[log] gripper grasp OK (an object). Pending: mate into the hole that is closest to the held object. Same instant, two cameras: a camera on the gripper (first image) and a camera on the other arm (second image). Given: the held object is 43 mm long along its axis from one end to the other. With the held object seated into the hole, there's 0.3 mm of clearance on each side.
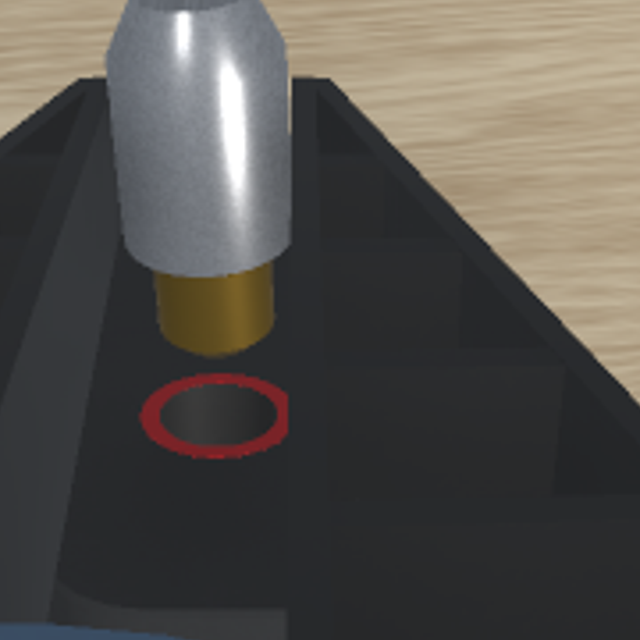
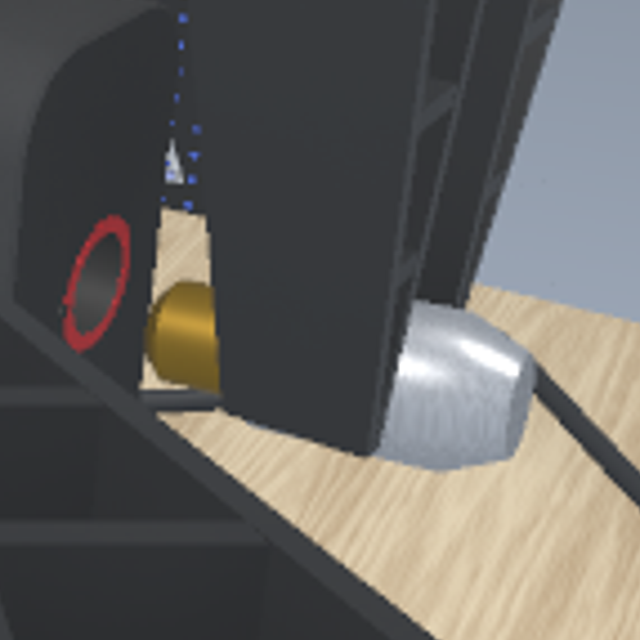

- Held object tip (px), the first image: (218, 334)
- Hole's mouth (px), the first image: (218, 414)
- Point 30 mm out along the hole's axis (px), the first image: (212, 181)
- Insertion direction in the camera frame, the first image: [0.00, 0.94, 0.35]
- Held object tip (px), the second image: (159, 327)
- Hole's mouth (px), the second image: (98, 283)
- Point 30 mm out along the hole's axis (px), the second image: (325, 354)
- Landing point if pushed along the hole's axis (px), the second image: (95, 306)
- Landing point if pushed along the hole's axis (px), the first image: (220, 399)
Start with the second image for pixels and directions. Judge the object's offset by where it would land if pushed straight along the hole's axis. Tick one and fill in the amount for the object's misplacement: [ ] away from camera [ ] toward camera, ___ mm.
Away from camera, 2 mm
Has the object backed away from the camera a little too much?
Yes
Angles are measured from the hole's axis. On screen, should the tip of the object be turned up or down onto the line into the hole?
up
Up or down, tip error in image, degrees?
Down 5°
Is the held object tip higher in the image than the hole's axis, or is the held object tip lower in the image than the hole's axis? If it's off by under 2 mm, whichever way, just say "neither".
Lower
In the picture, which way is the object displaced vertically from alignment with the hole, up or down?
Down
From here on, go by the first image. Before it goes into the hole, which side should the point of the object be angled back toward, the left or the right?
It should be angled back toward the left.
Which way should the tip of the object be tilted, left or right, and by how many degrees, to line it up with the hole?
Left, 3 degrees
